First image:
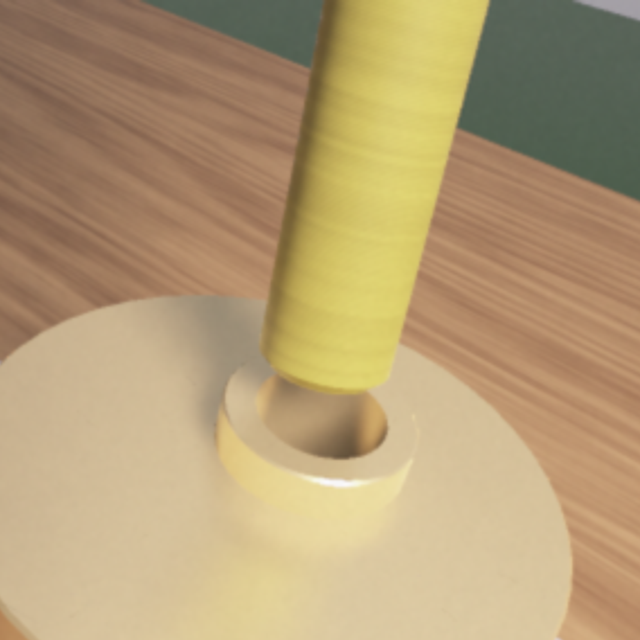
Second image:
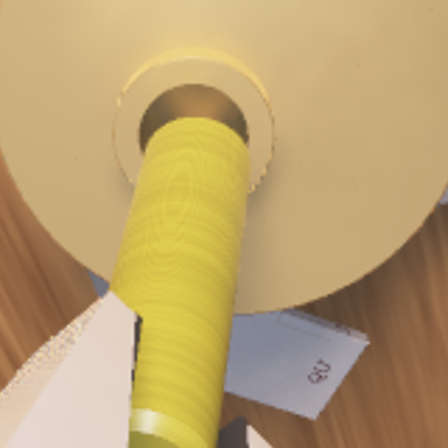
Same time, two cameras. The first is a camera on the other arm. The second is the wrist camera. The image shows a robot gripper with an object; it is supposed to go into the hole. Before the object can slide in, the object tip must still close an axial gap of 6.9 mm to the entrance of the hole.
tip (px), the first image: (322, 370)
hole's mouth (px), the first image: (323, 412)
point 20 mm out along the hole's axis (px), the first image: (356, 304)
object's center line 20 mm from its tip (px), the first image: (351, 240)
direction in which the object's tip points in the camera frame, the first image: [-0.23, 0.82, 0.52]
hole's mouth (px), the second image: (193, 137)
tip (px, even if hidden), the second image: (198, 158)
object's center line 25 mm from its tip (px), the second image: (183, 237)
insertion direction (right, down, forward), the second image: [0.00, -0.45, 0.89]
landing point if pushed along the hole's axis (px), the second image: (199, 147)
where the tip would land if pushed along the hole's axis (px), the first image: (311, 405)
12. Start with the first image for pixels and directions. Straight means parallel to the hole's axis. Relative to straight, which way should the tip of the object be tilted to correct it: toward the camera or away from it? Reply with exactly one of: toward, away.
away
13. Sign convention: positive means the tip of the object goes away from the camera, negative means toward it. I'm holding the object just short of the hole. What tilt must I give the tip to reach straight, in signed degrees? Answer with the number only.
13
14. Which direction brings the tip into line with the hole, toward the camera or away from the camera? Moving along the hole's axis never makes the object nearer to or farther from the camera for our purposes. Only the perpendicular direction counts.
toward
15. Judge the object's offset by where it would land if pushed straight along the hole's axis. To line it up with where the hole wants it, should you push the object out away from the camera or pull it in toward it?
Pull in
